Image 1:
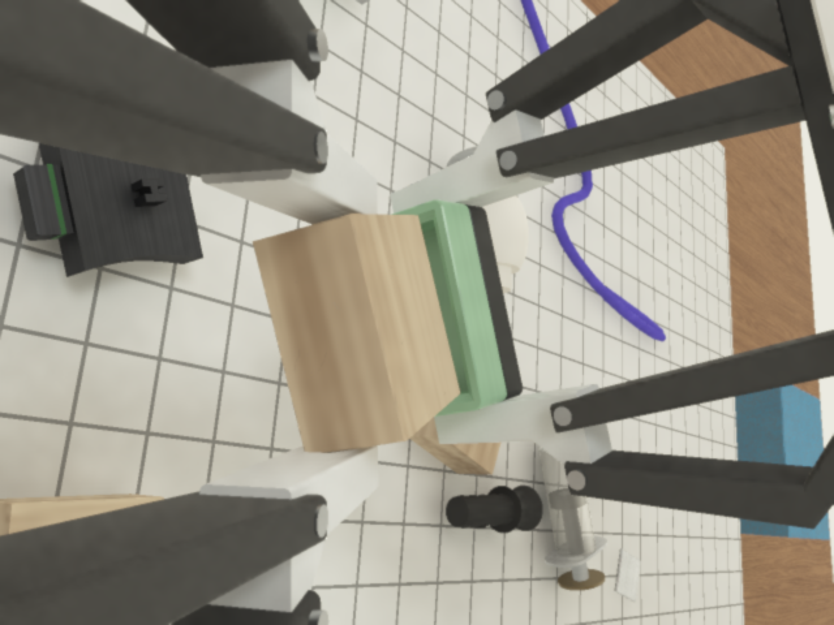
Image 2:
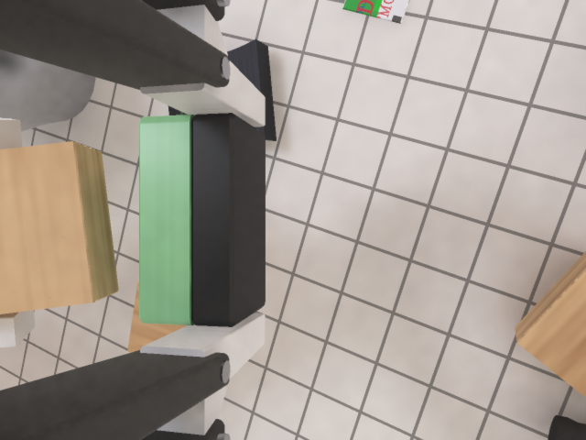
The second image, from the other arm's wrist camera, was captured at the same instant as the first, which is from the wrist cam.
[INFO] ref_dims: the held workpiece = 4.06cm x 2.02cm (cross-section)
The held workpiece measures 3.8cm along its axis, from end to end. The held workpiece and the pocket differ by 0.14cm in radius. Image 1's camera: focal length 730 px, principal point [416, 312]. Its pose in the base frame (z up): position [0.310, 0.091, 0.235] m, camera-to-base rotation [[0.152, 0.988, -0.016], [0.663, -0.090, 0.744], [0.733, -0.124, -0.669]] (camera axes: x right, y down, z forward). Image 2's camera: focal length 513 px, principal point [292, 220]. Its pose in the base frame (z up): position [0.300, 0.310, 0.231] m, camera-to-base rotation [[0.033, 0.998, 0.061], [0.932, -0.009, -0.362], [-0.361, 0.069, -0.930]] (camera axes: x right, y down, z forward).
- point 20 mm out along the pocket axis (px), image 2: [101, 219]
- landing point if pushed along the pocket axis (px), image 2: [153, 221]
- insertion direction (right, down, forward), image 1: [0.53, -0.05, 0.85]
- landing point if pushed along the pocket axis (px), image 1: [434, 310]
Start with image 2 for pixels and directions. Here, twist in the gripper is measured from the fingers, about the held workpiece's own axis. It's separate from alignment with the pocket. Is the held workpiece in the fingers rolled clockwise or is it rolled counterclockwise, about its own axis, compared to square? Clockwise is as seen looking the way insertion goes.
counterclockwise
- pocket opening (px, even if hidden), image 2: [166, 219]
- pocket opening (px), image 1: [408, 315]
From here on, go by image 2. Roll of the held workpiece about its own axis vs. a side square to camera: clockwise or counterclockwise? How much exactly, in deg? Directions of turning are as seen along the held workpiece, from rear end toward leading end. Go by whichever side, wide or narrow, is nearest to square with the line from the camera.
counterclockwise, 2.1 deg
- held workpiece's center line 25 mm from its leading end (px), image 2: [4, 232]
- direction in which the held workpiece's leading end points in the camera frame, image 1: [0.31, -0.12, 0.94]
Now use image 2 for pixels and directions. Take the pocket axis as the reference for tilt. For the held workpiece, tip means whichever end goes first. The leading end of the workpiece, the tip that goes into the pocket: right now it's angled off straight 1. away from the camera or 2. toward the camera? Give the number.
1
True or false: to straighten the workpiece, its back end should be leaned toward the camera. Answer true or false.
false
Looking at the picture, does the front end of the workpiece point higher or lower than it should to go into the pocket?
higher
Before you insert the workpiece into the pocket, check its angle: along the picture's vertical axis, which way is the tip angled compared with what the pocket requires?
Up
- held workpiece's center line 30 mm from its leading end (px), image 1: [344, 333]
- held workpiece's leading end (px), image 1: [398, 313]
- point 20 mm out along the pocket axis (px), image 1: [360, 319]
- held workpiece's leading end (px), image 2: [98, 221]
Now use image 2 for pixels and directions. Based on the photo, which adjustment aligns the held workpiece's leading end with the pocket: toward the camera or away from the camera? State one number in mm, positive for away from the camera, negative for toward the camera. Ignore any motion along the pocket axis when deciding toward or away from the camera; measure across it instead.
8
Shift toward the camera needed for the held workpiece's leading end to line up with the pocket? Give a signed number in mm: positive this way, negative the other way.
-8
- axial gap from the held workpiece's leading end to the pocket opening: 16 mm
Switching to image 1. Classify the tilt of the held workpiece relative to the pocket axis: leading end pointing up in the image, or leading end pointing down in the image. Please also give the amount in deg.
up, 5.2 deg
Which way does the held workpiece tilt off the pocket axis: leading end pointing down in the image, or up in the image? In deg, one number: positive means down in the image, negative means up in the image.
-5.2
